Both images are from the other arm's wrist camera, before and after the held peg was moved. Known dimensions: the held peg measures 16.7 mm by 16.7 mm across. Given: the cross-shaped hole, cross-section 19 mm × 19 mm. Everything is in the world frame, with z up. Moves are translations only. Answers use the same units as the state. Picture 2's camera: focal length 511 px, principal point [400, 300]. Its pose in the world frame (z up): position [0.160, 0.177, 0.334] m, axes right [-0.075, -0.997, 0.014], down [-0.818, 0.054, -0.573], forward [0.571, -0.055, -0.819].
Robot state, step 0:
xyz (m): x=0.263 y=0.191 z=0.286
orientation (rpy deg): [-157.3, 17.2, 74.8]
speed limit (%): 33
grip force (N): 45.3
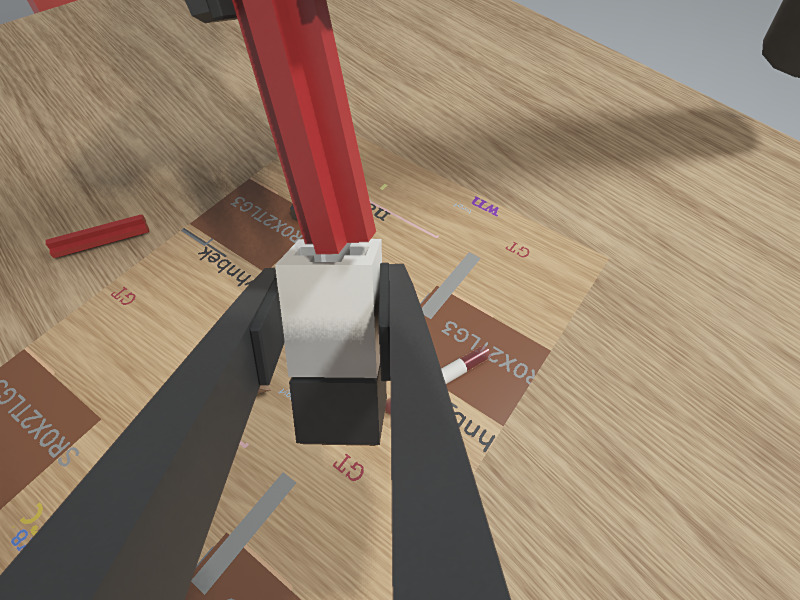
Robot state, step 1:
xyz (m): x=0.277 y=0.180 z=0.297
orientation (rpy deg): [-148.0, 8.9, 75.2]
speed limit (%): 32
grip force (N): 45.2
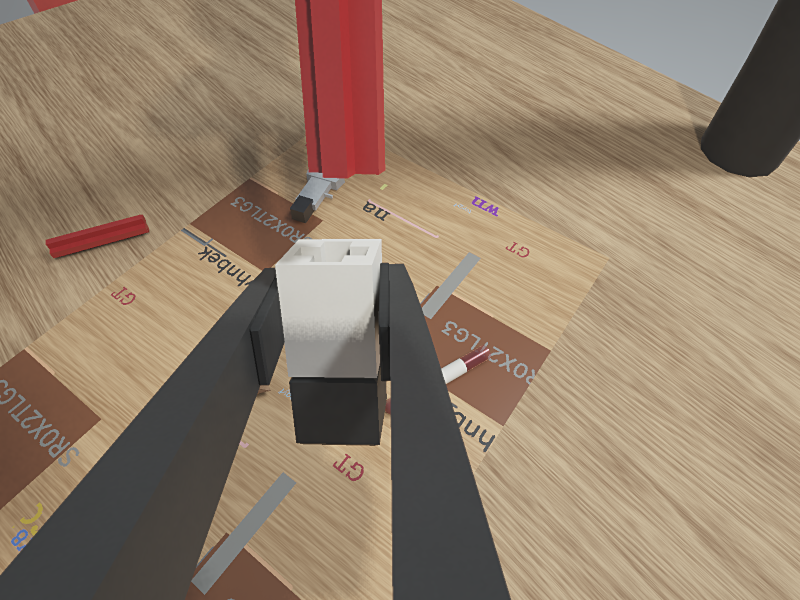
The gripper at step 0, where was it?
x=0.263 y=0.191 z=0.286
